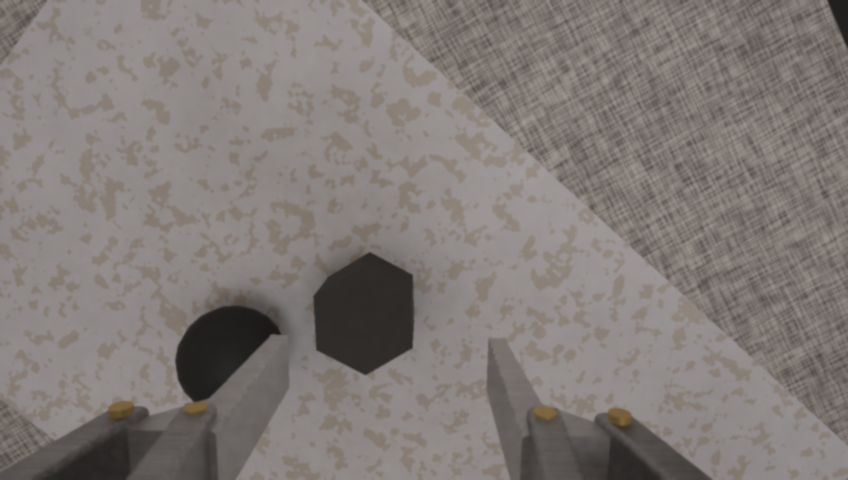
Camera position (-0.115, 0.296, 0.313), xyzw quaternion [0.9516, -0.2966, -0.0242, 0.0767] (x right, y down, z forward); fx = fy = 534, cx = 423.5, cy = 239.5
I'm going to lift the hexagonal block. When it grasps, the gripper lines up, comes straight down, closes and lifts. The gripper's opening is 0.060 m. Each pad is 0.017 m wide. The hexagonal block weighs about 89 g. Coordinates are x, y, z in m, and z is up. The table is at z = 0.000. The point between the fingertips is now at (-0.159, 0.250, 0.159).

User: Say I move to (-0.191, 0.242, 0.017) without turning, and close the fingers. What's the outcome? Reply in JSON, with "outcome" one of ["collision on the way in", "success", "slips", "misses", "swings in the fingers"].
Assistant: {"outcome": "success"}
